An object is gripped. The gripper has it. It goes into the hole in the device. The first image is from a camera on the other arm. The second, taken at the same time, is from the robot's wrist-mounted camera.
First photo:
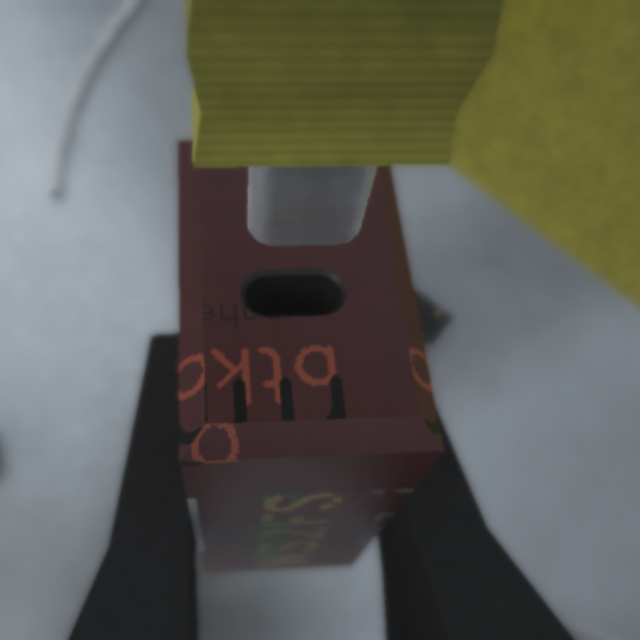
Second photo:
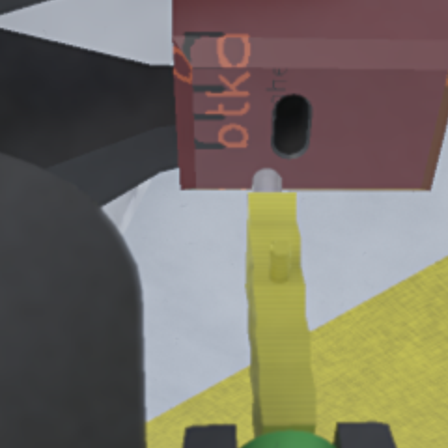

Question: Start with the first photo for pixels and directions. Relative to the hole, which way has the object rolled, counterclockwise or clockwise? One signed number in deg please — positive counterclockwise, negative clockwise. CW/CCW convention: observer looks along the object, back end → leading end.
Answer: 0
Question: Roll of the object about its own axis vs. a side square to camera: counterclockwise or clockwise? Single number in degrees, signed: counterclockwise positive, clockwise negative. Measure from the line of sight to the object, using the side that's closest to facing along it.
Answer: 12
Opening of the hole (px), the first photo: [293, 292]
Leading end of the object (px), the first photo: [303, 226]
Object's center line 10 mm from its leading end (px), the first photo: [327, 69]
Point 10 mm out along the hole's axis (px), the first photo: [307, 195]
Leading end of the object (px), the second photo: [265, 194]
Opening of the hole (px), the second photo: [291, 127]
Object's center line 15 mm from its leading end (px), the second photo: [274, 307]
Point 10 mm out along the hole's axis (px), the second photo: [297, 191]
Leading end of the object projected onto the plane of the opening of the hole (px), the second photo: [260, 121]
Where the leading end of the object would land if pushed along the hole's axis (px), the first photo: [288, 331]
